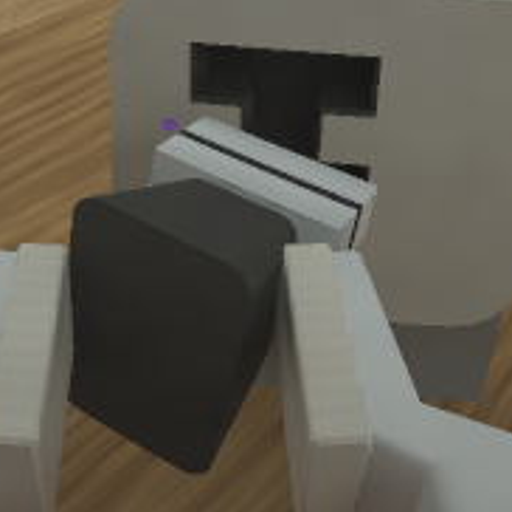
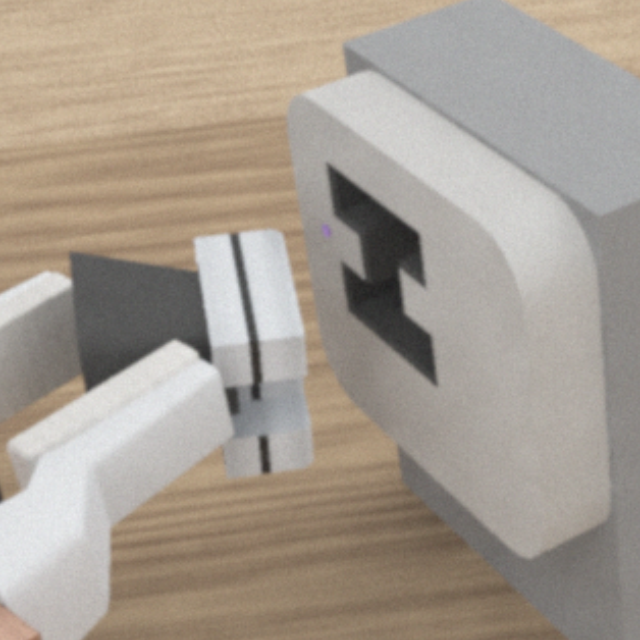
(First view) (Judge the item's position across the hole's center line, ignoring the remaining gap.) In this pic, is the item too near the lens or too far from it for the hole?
Too far
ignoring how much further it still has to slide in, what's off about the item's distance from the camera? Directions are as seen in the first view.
it's too far
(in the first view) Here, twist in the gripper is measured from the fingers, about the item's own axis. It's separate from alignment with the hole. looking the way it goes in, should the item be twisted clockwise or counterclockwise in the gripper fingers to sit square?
counterclockwise
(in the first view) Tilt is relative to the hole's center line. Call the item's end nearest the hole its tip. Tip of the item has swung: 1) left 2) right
2
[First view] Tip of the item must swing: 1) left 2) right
1
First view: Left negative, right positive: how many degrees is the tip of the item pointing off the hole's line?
22°
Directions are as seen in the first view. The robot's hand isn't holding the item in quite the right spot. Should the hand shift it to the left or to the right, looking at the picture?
It should shift it to the left.
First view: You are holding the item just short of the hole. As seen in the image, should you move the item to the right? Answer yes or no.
No
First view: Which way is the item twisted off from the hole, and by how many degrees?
Clockwise, 7°
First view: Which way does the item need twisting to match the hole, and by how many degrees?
Counterclockwise, 7°
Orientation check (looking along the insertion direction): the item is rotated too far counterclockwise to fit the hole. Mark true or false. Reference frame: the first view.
False
